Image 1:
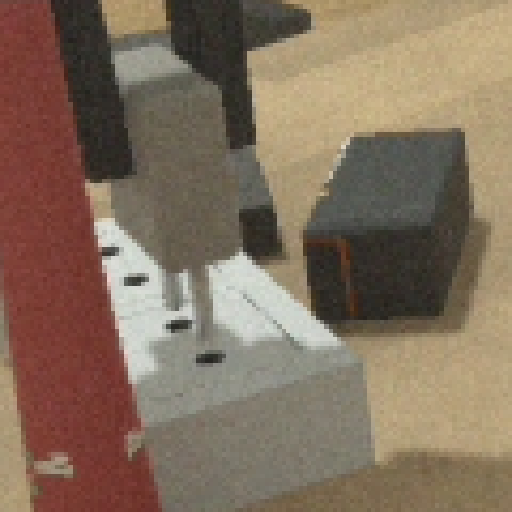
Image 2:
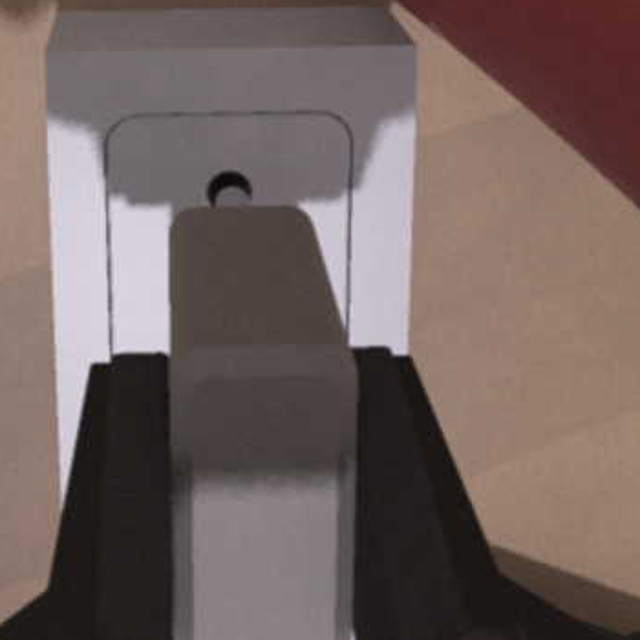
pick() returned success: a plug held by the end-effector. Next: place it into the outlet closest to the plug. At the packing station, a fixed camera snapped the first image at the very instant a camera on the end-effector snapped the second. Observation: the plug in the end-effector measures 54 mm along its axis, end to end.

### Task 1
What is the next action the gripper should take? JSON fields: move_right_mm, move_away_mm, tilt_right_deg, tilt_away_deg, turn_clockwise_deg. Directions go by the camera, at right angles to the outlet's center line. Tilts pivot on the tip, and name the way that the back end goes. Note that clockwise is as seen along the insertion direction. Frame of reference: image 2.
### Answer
{"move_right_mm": -0.2, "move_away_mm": 0.3, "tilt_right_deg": 1, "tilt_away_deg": 0, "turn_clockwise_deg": 0}
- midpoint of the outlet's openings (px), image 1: (194, 341)
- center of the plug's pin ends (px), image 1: (191, 324)
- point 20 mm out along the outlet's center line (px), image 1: (179, 250)
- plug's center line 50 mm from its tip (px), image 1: (154, 89)
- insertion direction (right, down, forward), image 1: [0.10, 0.92, 0.37]
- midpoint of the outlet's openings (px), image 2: (229, 257)
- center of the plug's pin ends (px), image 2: (232, 268)
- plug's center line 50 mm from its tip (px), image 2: (261, 501)
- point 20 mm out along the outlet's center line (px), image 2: (240, 328)
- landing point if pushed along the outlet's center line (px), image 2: (230, 255)
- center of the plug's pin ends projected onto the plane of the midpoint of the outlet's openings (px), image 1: (194, 342)
